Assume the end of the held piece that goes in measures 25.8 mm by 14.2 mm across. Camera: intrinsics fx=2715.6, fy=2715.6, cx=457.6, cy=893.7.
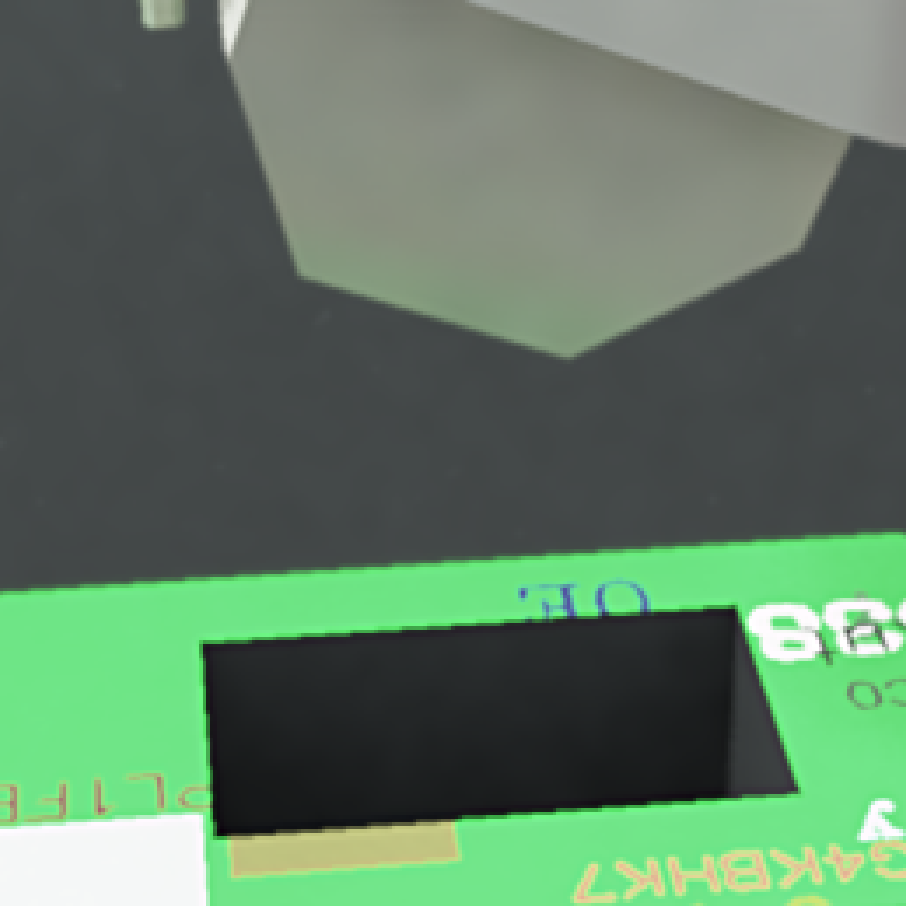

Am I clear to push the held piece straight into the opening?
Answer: Not yet. Tilt the held piece's back end 21° left and 6° closer to the camera, pivoting on its tip. Shift the held piece 2.7 mm right and 3.9 mm closer to the camera. Then slide it straight in.
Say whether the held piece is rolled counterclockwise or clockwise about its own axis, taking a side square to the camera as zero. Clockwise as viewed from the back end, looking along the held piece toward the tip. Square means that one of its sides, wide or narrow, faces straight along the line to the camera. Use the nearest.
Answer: Counterclockwise
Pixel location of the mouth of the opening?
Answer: [489, 715]
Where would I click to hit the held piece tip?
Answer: [428, 284]
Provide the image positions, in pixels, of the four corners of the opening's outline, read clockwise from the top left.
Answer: [199, 641], [737, 603], [802, 795], [211, 839]
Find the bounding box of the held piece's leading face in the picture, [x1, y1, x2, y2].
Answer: [289, 212, 568, 358]
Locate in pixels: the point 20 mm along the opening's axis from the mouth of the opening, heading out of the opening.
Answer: [488, 352]
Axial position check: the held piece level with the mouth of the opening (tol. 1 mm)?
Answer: No
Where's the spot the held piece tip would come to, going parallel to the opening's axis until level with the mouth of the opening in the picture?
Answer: [434, 670]
